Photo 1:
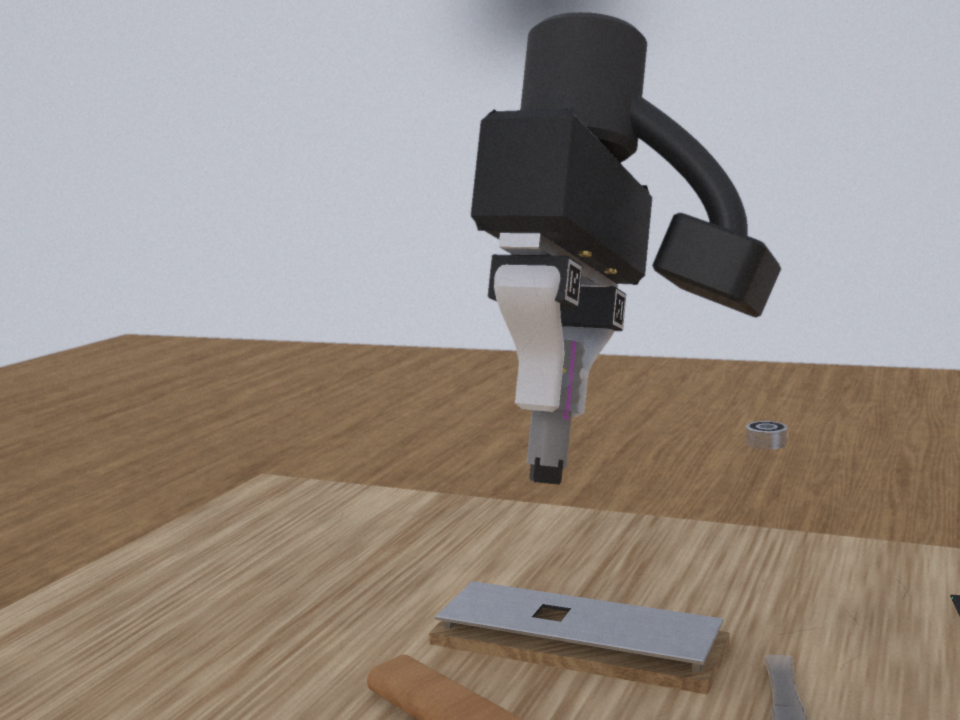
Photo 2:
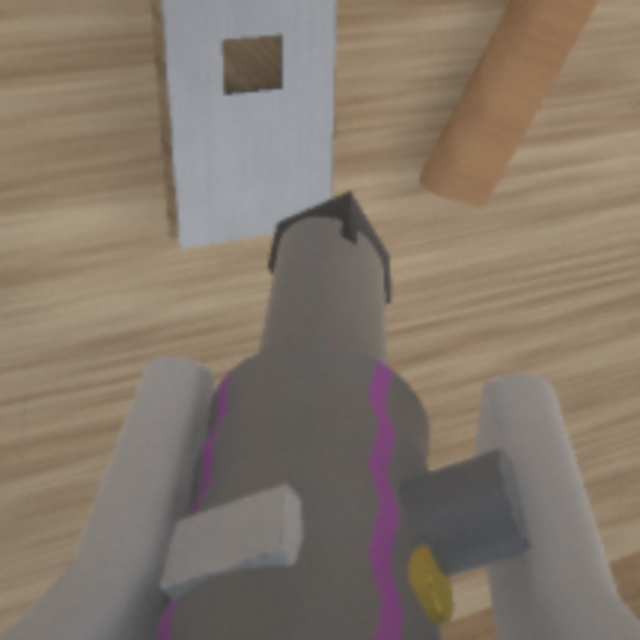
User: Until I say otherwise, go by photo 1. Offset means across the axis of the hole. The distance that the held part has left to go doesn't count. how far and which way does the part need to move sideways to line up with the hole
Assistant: 0.9 mm right

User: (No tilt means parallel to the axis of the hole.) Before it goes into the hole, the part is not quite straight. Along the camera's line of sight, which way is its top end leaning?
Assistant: Away from the camera

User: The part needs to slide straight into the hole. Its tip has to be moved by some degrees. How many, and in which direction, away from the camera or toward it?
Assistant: 17 degrees, away from the camera.

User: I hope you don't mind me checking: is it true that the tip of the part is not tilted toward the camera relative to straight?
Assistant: No

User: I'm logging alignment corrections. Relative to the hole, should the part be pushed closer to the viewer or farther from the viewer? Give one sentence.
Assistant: It should be pushed farther from the viewer.

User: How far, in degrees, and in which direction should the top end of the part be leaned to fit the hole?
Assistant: 8° to the left
